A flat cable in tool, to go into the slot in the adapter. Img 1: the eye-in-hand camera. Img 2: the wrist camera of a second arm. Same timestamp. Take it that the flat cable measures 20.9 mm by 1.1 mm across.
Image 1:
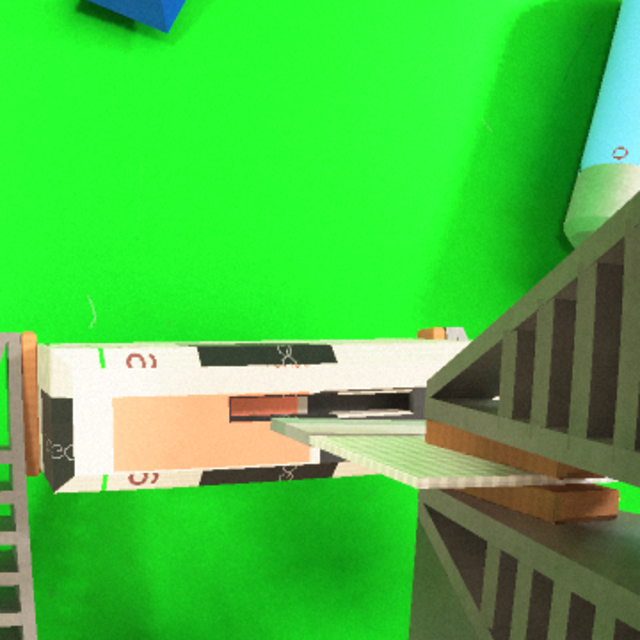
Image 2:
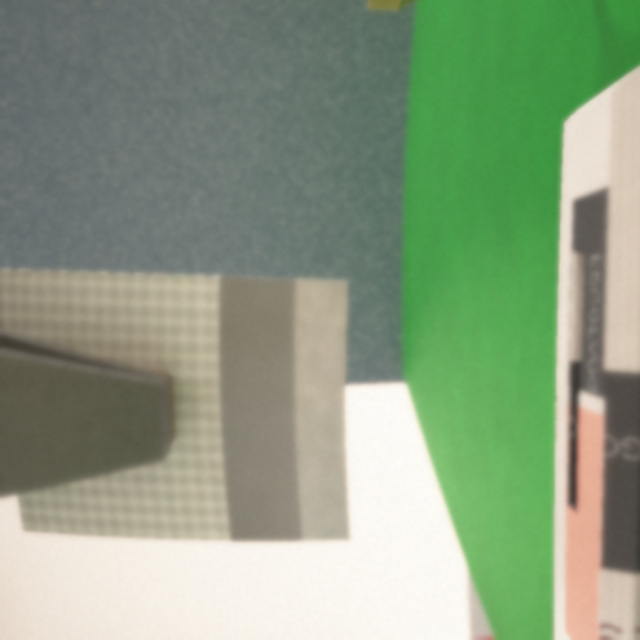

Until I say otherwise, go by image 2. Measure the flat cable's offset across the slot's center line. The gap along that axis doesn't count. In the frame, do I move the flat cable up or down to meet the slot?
up

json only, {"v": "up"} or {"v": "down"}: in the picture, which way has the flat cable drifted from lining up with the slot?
{"v": "down"}

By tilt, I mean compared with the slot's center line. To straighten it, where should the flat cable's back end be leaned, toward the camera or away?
It should be leaned away from the camera.

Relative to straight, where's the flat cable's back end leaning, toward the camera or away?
It's leaning toward the camera.

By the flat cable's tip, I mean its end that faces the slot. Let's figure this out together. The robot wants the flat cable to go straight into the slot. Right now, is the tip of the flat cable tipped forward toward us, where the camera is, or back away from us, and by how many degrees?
Back away from us, 1.8 degrees.
